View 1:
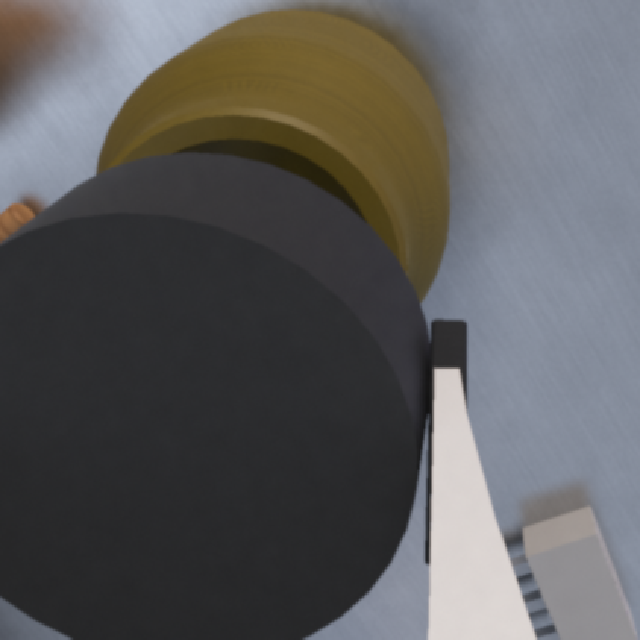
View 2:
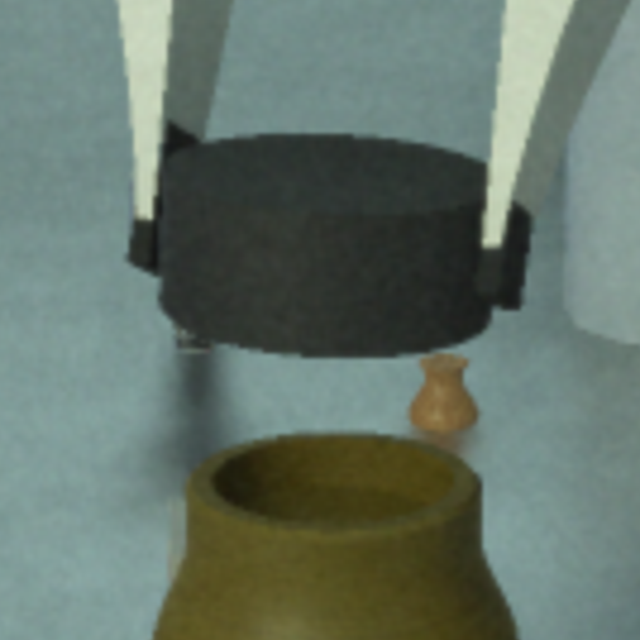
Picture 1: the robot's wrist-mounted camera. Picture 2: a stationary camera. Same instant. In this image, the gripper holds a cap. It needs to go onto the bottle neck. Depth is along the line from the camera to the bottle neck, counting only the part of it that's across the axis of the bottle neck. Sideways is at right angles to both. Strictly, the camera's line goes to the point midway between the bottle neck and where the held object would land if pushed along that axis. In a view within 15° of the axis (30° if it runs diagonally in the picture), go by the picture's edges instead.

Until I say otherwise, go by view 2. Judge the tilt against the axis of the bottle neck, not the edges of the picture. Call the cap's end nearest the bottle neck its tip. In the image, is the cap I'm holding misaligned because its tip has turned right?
No
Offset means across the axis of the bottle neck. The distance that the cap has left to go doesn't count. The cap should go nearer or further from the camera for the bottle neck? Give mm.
Nearer, 2.4 mm.
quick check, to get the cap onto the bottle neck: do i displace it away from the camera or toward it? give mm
toward the camera, 2.4 mm
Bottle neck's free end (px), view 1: [244, 269]
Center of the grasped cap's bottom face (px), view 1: [217, 362]
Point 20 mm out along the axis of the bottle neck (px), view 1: [220, 315]
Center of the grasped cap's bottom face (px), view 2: [324, 308]
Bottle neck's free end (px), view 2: [332, 478]
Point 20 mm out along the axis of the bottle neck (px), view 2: [331, 375]
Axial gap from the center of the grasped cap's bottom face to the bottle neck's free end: 31.9 mm
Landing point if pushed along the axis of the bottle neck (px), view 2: [326, 474]
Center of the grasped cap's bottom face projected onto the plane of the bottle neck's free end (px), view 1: [255, 281]
